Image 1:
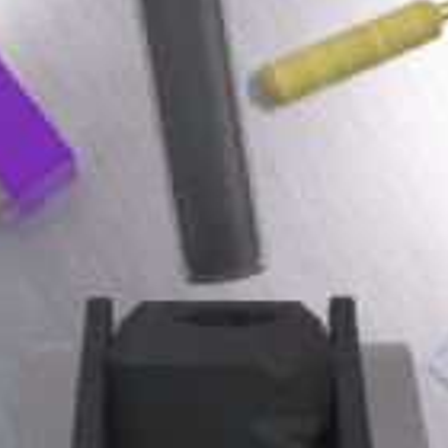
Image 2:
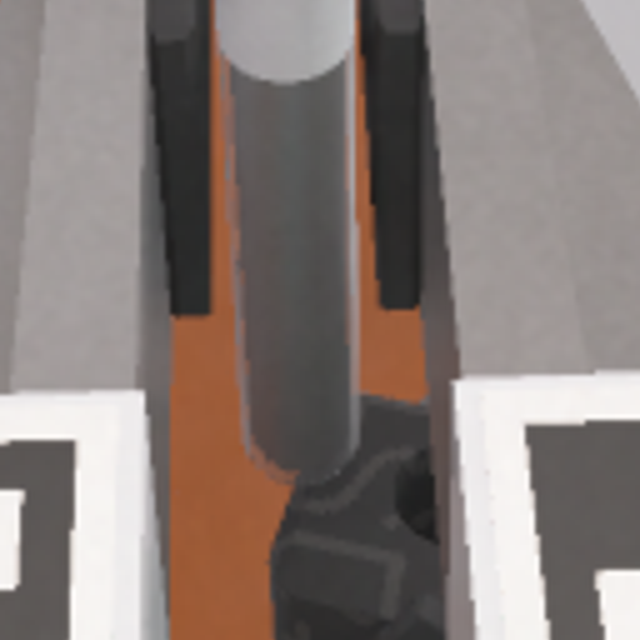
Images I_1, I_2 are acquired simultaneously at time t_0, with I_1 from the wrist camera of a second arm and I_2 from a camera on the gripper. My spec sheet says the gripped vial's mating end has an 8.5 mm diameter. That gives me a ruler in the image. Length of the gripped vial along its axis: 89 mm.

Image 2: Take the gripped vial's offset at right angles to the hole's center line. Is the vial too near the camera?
No
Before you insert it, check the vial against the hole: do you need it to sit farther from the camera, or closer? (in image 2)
Closer
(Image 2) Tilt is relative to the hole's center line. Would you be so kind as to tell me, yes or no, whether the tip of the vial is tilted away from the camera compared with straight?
Yes
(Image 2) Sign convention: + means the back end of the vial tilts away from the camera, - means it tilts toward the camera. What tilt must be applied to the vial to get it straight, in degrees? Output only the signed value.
+10
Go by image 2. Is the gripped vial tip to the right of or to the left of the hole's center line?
left
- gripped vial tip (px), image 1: [225, 274]
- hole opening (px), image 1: [225, 318]
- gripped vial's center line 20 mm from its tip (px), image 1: [190, 65]
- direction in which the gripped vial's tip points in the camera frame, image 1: [0.16, 0.97, 0.17]
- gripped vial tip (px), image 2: [300, 438]
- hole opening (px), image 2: [454, 493]
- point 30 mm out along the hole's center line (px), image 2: [449, 171]
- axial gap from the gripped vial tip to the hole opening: 2.3 mm
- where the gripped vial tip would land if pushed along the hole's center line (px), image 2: [301, 460]
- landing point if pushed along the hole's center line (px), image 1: [225, 298]
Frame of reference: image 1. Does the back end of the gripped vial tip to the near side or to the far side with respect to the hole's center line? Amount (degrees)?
near side, 4 degrees
